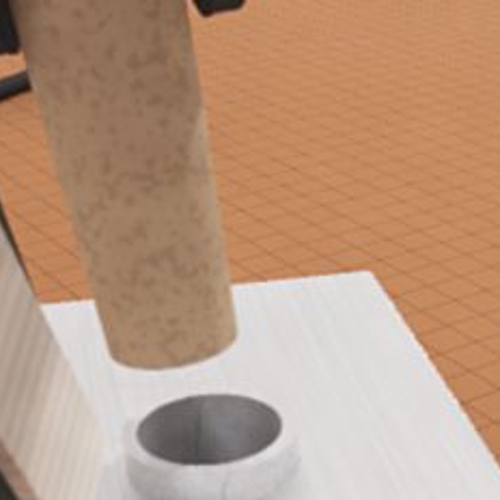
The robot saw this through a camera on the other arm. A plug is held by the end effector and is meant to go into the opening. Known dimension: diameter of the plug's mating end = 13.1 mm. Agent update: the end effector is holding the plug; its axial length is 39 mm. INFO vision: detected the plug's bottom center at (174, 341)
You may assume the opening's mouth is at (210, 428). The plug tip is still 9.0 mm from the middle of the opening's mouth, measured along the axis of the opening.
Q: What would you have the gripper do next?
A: Tilt the plug's top 5° to the right, pivoting on its bottom. Shift the plug 2.4 mm to the right and 0.8 mm toward the viewer. Then push it straight in.
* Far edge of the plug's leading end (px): (172, 316)
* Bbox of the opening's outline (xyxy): [136, 393, 282, 465]
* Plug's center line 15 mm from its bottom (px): (138, 180)
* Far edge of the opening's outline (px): (205, 394)
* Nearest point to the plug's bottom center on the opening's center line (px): (201, 343)
